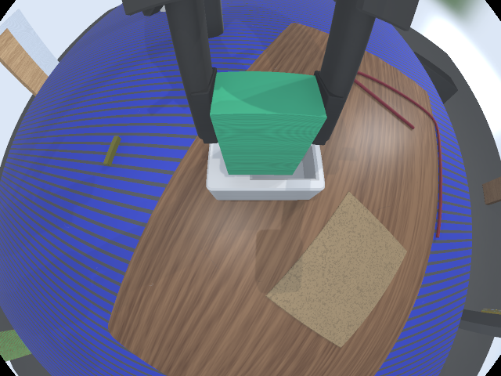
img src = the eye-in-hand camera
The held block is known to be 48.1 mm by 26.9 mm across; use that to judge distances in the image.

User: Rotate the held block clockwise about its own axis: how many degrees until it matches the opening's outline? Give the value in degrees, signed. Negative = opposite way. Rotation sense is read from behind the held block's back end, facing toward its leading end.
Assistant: 0

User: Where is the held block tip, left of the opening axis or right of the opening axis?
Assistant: Left
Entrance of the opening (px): (284, 159)
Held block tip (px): (260, 158)
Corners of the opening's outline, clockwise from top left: (252, 143), (312, 144), (316, 178), (252, 177)
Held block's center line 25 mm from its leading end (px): (262, 142)
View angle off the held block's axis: 25°
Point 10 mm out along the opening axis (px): (286, 154)
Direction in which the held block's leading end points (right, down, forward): [0.00, 0.27, 0.96]
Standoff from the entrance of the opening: 1 mm
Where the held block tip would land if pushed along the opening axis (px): (260, 159)
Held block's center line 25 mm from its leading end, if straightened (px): (262, 142)
